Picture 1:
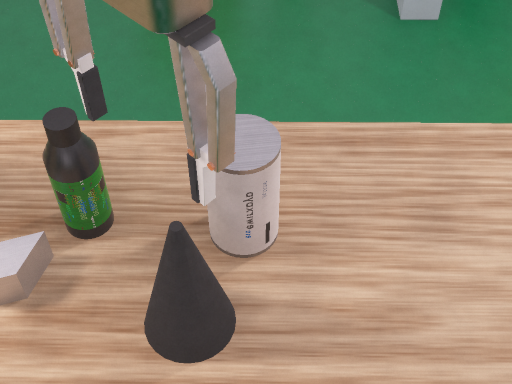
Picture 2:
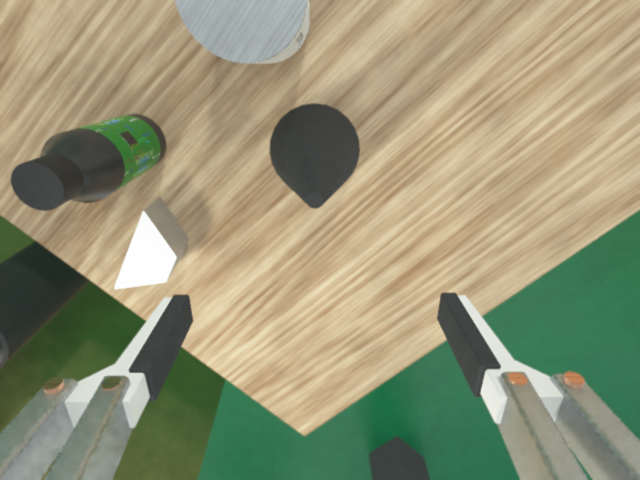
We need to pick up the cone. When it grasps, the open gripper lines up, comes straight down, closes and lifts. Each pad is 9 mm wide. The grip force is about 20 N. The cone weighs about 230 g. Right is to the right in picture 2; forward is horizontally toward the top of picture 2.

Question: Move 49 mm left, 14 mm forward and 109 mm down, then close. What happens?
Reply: A finger hits the cone on the way in.
